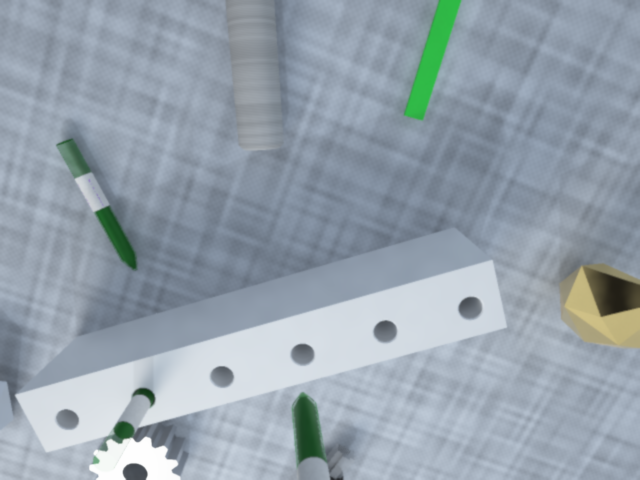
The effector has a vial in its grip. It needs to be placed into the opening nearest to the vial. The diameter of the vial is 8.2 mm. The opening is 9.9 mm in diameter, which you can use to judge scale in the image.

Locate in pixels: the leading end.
[302, 394]

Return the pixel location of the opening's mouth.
[302, 354]

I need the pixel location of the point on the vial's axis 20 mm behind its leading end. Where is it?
[307, 434]

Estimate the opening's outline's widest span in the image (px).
24 px

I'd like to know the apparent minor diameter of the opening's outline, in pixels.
21 px

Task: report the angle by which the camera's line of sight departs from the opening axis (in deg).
29°

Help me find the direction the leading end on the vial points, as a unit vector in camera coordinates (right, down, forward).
[-0.11, -0.26, 0.96]

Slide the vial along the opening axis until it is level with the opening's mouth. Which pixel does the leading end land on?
[305, 339]

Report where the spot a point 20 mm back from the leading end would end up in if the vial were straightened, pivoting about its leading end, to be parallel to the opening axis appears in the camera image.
[300, 434]

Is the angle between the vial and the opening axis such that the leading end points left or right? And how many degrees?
Left, 6°

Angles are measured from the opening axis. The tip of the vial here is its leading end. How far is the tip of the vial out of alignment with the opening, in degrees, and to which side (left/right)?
6 degrees, left

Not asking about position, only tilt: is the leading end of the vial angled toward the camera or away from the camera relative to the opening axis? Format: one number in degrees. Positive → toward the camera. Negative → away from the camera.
-1

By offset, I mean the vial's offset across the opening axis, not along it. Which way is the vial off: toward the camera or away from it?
Toward the camera, 7 mm.

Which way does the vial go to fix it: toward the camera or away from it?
Away from the camera, 7 mm.

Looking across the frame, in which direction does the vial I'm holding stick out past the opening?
To the right.

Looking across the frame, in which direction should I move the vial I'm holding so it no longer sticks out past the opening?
To the left.
